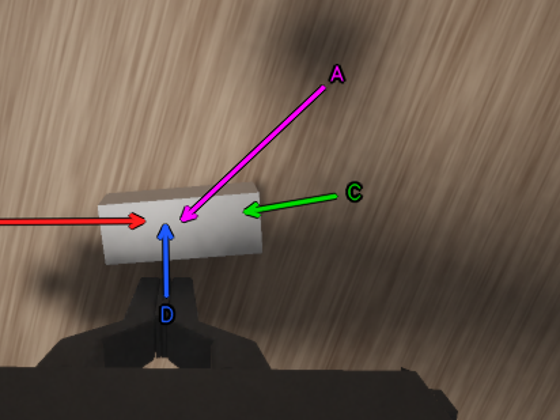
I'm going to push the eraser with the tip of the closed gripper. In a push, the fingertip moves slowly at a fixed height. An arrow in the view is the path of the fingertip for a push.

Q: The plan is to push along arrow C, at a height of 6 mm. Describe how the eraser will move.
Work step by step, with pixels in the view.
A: The push goes from (335, 196) to (246, 211).
In the view, it goes mostly left.
The center of mass is at (181, 222).
The push's line passes through the center of mass.
Pushing left, through the center of mass, slides it with almost no turn.
Answer: It slides along with almost no turn.
